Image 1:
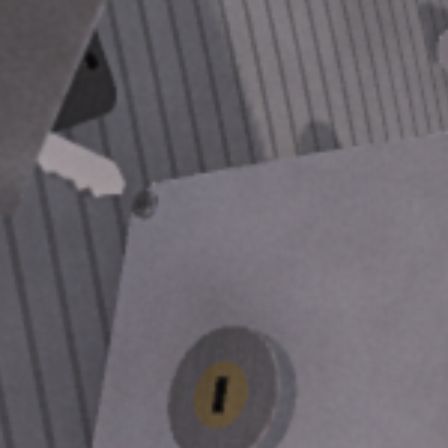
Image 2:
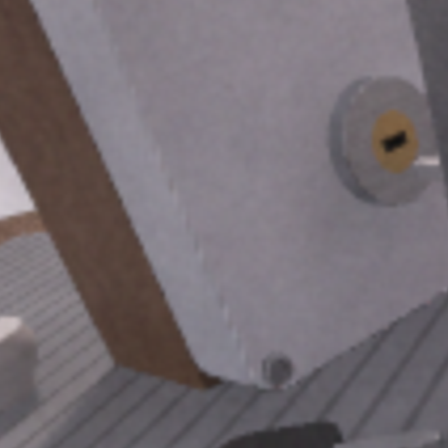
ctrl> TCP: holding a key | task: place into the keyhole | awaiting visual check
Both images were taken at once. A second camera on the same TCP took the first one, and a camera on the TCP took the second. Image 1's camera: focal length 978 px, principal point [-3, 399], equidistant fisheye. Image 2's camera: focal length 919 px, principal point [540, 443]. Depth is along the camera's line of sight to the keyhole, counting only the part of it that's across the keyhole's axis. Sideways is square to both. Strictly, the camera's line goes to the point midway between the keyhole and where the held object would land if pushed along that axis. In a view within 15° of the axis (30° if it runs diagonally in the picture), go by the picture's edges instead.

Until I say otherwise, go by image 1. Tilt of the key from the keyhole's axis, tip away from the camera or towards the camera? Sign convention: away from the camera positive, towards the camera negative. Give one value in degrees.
-2.1
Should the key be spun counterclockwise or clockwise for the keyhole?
Counterclockwise
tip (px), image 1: [118, 188]
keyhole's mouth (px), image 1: [220, 394]
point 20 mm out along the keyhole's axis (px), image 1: [144, 368]
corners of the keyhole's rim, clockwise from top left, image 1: [216, 376], [229, 376], [223, 413], [211, 413]
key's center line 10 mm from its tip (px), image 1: [69, 166]
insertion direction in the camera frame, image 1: [0.78, 0.21, 0.59]
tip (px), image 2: [417, 167]
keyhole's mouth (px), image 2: [395, 141]
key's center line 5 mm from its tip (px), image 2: [438, 169]
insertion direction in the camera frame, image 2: [-0.75, -0.19, 0.63]
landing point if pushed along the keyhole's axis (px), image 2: [293, 166]
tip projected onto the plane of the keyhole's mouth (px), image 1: [254, 256]
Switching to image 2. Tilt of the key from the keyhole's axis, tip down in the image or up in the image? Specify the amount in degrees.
Hard to tell from this view: somewhere between 27.0° up and 3.0° down. A closer look or another angle would help.
